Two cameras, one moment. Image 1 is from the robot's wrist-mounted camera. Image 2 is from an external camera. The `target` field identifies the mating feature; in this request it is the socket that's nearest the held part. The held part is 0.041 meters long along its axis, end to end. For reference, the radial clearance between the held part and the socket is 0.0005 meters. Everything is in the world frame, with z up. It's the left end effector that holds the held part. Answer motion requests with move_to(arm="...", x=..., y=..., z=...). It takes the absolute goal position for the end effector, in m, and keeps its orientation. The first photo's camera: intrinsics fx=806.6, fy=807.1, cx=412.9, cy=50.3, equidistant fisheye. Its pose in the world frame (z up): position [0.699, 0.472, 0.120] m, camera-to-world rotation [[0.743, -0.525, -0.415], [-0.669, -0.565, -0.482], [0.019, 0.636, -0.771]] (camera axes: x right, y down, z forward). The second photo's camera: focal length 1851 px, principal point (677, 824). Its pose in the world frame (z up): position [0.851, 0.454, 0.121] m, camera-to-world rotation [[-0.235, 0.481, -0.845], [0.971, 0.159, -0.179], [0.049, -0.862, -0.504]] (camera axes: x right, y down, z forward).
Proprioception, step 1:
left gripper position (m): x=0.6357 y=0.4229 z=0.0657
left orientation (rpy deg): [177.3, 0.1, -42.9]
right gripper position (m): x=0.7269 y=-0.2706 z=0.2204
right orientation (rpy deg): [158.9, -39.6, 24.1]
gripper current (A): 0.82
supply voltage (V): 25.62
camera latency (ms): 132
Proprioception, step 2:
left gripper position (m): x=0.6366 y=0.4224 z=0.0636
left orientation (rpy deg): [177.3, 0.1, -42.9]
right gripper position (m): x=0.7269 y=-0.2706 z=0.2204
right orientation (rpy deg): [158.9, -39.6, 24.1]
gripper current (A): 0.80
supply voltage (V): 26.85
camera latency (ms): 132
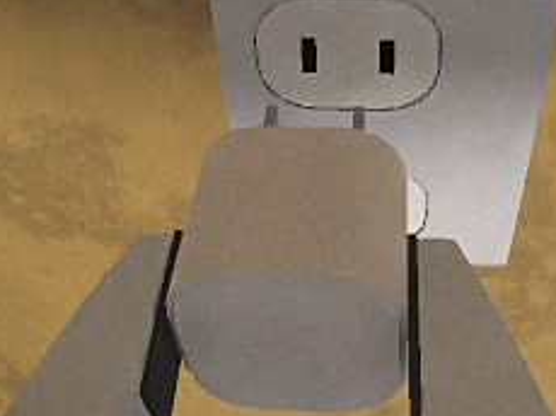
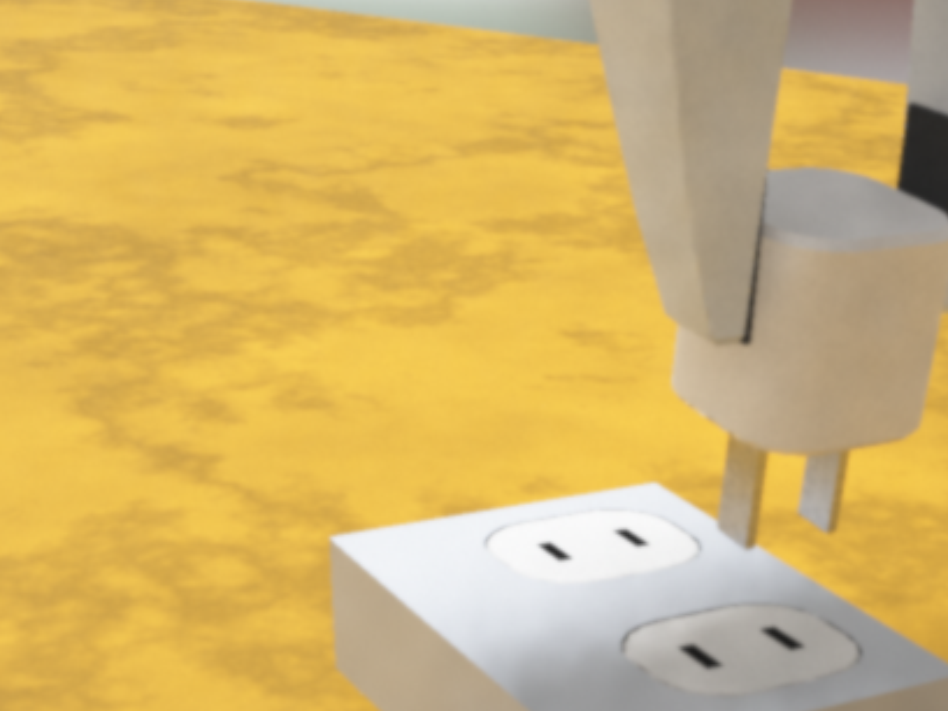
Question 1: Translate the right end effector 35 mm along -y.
move_to(arm="right", x=0.7269, y=-0.3056, z=0.2204)
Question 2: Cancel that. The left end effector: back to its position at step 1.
move_to(arm="left", x=0.6357, y=0.4229, z=0.0657)
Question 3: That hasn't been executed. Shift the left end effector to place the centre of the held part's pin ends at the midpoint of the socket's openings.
move_to(arm="left", x=0.6393, y=0.4195, z=0.0485)
